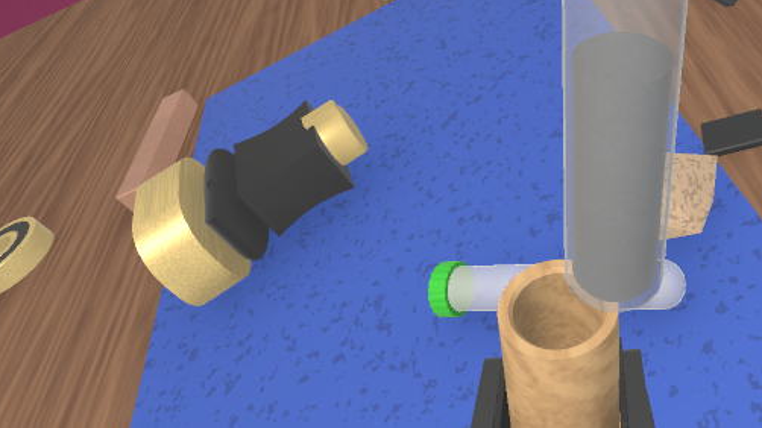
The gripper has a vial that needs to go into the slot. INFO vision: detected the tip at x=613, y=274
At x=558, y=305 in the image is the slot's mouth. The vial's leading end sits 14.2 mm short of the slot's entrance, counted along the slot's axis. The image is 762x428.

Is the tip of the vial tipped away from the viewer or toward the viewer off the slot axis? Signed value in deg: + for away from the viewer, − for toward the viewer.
1
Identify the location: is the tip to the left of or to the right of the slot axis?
right
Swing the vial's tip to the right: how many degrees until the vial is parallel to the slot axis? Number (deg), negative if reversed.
2
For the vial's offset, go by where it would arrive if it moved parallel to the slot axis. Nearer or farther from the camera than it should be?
nearer
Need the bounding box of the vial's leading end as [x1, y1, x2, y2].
[569, 240, 657, 312]
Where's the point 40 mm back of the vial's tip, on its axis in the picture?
x=623, y=37
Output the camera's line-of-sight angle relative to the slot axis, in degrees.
40°
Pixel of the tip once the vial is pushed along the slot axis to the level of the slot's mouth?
x=614, y=340
